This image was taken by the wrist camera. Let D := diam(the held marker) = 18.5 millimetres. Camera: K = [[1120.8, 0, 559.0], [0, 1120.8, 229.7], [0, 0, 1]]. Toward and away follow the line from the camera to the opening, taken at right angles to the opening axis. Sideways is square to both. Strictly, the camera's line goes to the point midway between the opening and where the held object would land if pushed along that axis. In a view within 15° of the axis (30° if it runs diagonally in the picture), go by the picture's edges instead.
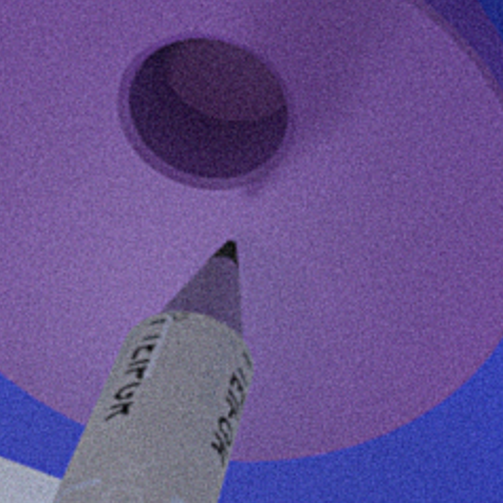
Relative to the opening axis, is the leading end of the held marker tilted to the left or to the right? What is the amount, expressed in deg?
Right, 1°
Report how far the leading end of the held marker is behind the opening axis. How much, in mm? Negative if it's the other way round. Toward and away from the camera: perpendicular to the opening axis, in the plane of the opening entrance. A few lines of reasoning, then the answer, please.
Leading end at (231, 244), opening at (207, 114)
Gap along the axis ≈ 7.7 mm
Pushed straight in, it lands at (238, 220)
Its miss has a component of 90.1 px away from the viewer
Scale that way ≈ 5.21 px/mm
Offset = 90.1 / 5.21 = 17.3 mm
=> 17.3
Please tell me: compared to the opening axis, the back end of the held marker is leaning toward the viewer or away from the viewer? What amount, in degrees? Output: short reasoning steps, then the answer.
If it were straight, the held marker would be seen about 33° from end-on
It's seen about 36° from end-on
Its back end leans 36 - 33 = 3° away from the viewer, so its leading end points toward the viewer
=> Away, 3°
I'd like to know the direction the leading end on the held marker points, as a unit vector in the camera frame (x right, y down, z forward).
[-0.04, -0.55, 0.83]
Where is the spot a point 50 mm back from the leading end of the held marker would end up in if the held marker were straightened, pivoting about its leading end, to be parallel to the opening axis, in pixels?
(168, 449)
